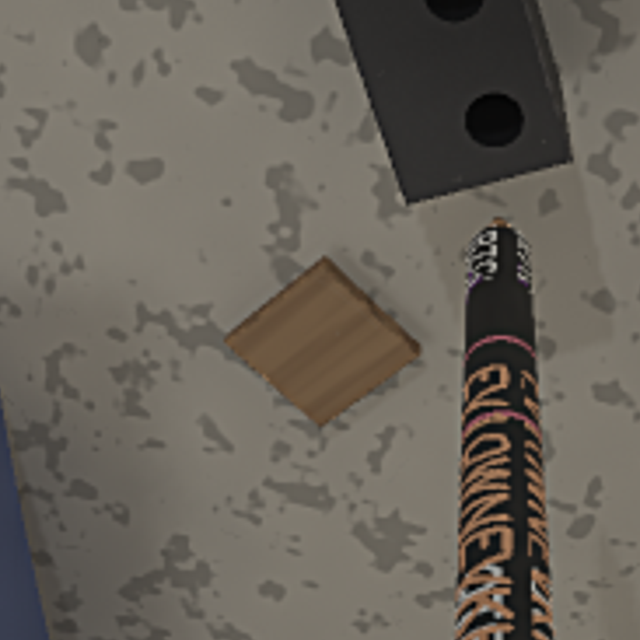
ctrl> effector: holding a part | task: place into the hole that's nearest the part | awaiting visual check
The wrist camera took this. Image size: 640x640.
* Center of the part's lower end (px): (498, 218)

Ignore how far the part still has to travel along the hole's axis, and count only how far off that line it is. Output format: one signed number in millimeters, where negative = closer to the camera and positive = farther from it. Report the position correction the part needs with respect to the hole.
-1.3

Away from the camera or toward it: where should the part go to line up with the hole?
Toward it
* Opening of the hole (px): (494, 120)

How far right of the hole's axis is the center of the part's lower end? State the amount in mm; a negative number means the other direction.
+0.4
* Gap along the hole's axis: 31.3 mm
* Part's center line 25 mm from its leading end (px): (499, 317)
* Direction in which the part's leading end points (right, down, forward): [-0.02, -0.36, 0.93]
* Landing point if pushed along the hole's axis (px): (497, 128)
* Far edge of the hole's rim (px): (494, 147)
